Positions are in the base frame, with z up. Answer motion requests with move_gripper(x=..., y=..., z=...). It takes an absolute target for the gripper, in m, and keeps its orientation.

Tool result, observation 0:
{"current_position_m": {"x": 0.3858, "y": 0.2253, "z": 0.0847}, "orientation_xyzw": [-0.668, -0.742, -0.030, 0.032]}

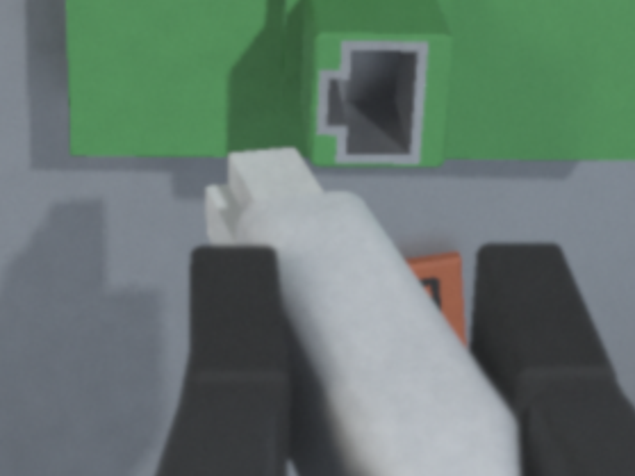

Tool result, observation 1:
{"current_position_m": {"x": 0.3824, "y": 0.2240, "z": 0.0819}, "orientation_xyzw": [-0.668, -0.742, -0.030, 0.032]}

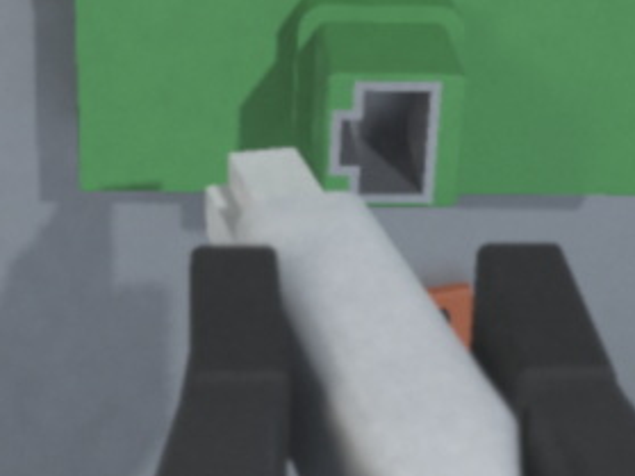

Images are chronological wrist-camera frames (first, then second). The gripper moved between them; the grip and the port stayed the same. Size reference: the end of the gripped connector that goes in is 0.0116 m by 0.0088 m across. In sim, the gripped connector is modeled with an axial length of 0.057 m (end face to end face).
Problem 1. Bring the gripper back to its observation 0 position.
move_gripper(x=0.3858, y=0.2253, z=0.0847)
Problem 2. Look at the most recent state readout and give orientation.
[-0.668, -0.742, -0.030, 0.032]
